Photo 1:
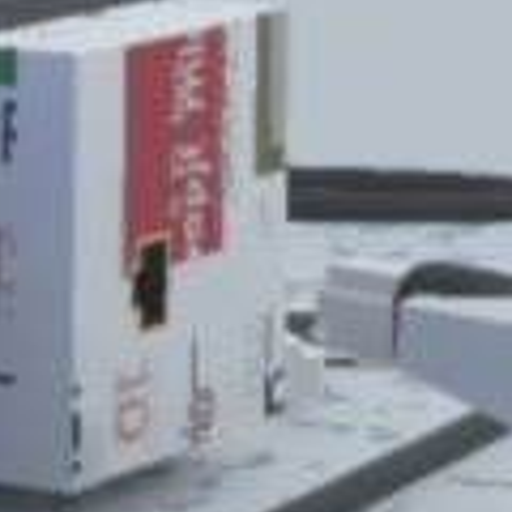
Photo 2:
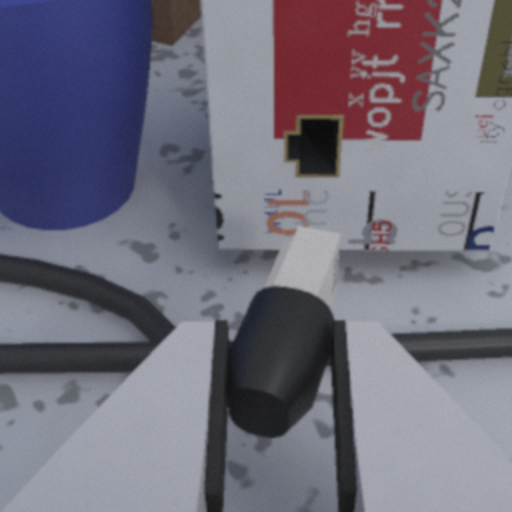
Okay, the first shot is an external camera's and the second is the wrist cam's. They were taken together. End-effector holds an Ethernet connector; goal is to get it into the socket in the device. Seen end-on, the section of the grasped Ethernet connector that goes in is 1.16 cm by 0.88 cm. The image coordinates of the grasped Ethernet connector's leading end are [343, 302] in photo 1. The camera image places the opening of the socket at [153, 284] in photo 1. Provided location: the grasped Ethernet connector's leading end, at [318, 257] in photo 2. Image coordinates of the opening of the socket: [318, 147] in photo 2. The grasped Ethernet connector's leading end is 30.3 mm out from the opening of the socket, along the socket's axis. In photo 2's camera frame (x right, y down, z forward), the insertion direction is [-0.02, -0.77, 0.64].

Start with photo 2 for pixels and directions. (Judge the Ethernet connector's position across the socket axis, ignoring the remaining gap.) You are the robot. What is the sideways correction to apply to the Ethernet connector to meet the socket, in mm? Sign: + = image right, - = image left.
+0.9 mm

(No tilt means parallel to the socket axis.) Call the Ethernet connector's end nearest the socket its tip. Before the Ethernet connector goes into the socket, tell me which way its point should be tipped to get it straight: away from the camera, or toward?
Toward

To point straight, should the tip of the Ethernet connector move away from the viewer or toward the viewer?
toward

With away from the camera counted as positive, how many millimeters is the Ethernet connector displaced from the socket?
-0.7 mm

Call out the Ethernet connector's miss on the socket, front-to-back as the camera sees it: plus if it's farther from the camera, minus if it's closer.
-0.7 mm

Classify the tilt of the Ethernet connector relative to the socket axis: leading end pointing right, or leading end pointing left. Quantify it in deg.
right, 16 degrees

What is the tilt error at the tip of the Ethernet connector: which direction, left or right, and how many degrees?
Right, 16°
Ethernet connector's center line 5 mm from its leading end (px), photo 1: [370, 307]
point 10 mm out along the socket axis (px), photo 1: [216, 291]
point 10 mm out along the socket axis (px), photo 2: [320, 181]
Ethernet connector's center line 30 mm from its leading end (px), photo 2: [264, 399]
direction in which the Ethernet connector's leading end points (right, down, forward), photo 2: [0.25, -0.73, 0.63]
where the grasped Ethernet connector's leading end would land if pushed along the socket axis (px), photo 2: [313, 144]
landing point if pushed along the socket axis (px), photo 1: [150, 280]
